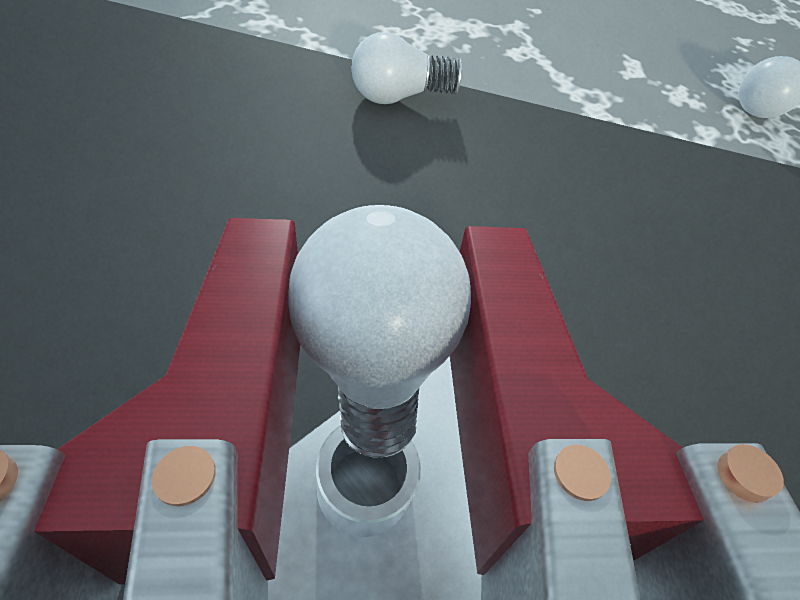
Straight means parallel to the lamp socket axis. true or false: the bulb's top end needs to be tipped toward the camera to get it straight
true
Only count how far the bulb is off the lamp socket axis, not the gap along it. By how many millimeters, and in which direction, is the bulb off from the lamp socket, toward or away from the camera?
2.4 mm away from the camera
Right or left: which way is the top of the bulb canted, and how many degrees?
Left, 8.2 degrees
